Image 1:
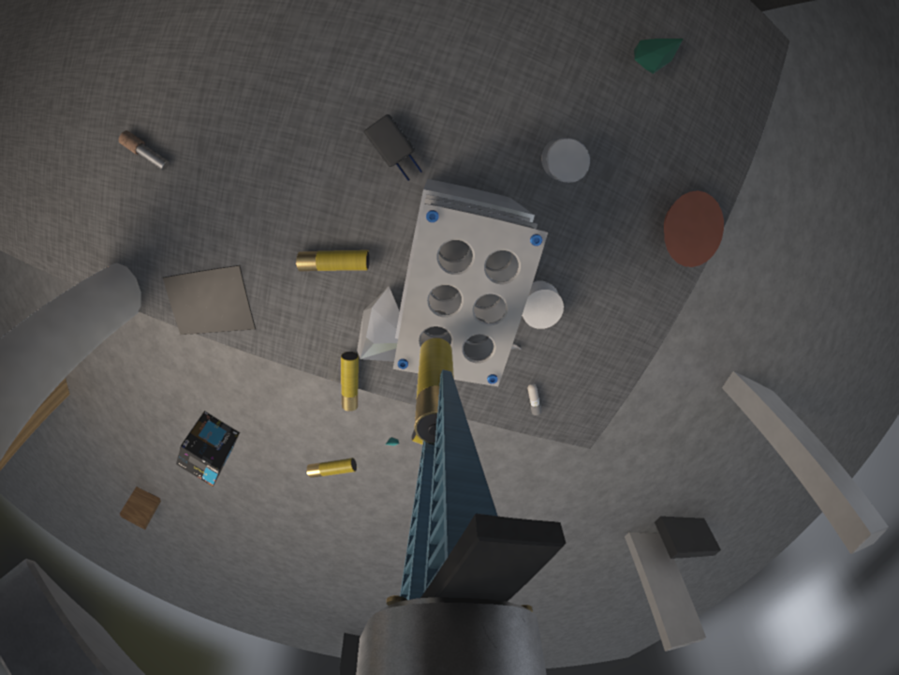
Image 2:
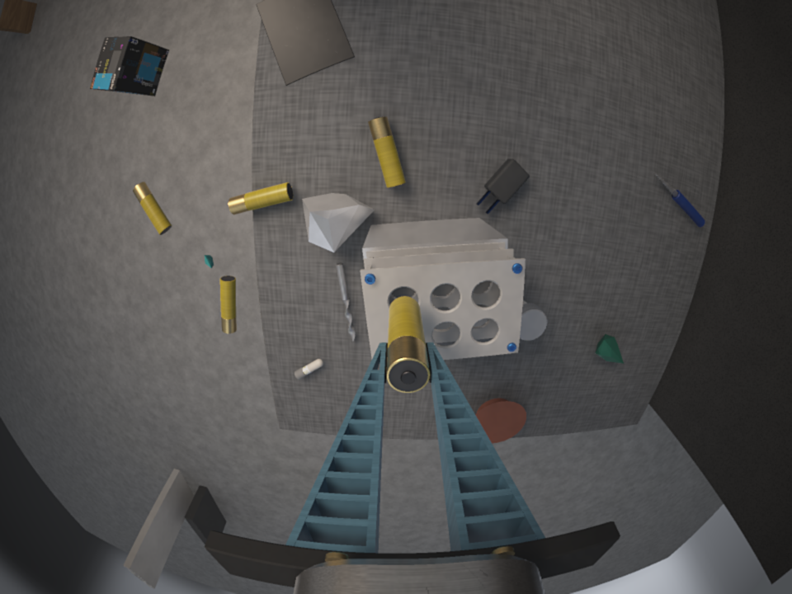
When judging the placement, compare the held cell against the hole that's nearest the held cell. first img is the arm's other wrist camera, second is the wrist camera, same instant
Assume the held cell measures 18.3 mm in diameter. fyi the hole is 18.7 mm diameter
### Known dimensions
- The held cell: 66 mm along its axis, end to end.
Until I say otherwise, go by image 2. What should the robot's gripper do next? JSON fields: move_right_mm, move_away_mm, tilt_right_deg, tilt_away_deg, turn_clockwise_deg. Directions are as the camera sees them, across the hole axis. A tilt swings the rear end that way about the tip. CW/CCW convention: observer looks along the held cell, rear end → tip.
{"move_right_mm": -0.2, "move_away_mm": 0.0, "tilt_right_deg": 0, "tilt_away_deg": 0, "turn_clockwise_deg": 0}
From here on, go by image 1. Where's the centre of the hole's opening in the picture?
(436, 341)
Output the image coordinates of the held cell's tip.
(436, 351)
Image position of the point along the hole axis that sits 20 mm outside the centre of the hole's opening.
(436, 358)
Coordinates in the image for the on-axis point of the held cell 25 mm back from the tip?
(436, 376)
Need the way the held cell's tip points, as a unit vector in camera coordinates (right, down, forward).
[-0.03, -0.47, 0.88]
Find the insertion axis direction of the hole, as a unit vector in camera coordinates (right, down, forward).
[-0.03, -0.47, 0.88]
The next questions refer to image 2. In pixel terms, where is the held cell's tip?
(404, 310)
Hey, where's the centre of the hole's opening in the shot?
(403, 301)
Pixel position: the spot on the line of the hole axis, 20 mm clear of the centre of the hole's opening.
(404, 315)
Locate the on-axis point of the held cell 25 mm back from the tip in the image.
(405, 330)
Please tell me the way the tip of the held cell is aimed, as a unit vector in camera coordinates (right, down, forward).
[0.00, -0.39, 0.92]
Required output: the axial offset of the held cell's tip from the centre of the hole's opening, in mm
12.9
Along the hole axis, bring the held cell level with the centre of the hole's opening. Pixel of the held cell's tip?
(404, 301)
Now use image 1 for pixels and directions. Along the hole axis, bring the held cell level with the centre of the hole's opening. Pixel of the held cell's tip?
(436, 340)
